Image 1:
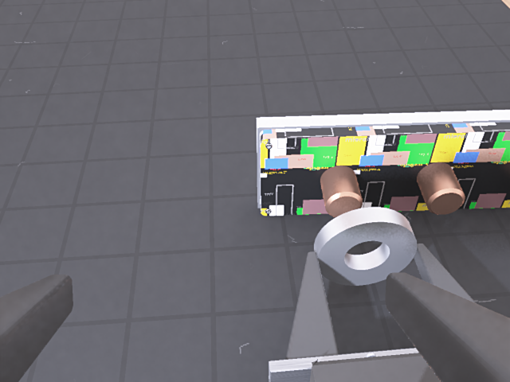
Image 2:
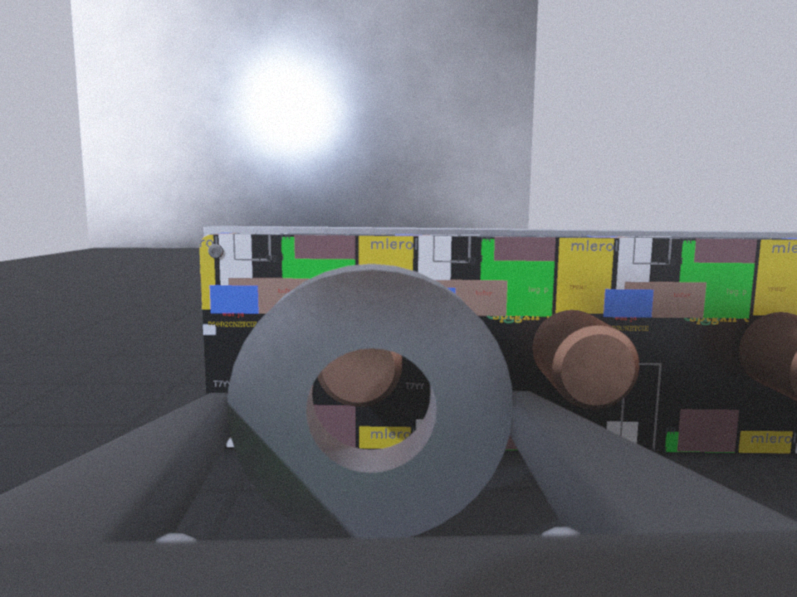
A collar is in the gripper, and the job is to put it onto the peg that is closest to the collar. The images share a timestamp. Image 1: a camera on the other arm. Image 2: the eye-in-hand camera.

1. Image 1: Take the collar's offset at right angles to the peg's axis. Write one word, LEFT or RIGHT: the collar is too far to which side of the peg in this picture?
RIGHT
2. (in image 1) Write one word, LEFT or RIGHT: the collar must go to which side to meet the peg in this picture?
LEFT
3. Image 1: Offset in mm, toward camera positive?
1 mm
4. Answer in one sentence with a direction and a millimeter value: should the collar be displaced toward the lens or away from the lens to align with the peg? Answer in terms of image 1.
It should be displaced 1 mm away from the lens.
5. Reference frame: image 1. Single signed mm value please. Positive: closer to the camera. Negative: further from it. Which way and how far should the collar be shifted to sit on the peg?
-1
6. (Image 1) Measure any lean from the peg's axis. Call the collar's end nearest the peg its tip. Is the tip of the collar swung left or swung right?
It's swung left.
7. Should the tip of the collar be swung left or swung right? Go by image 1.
It should be swung right.
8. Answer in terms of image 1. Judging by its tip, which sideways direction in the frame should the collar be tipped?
Right
